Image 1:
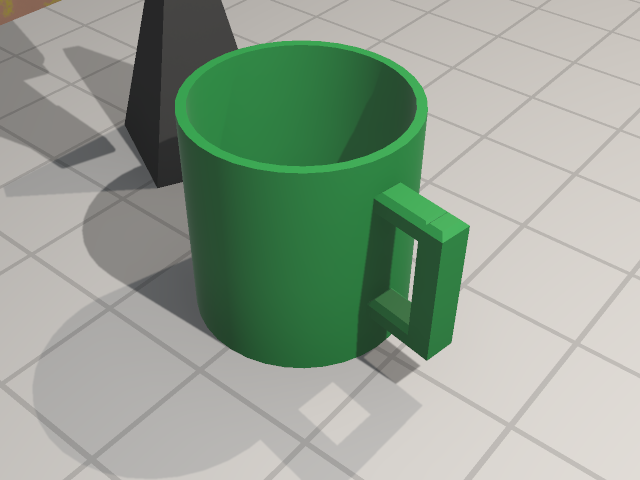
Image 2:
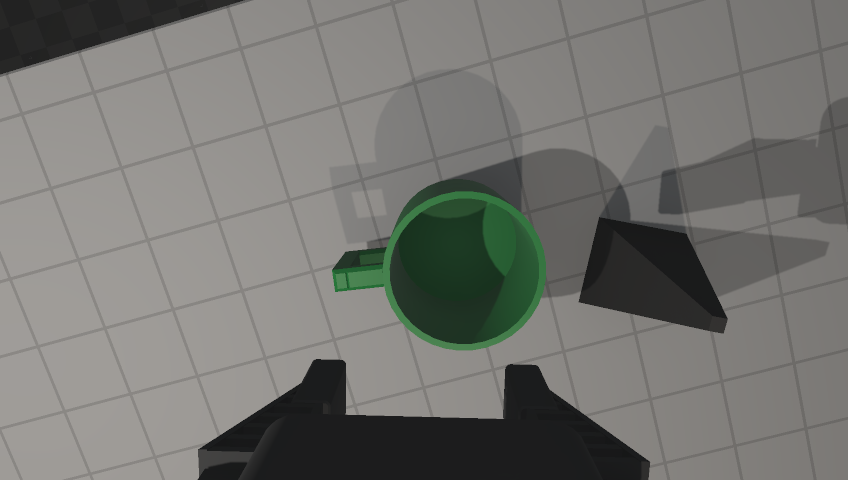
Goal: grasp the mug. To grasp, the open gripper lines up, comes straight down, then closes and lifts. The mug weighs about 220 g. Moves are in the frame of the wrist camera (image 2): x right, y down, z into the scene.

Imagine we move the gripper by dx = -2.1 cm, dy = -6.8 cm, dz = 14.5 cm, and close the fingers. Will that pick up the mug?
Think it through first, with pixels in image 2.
Open fingertips: (342, 194) and (428, 196)
Their height above the table: 5.5 cm
Way in: a finger hits the mug at (443, 201).
Answer: No
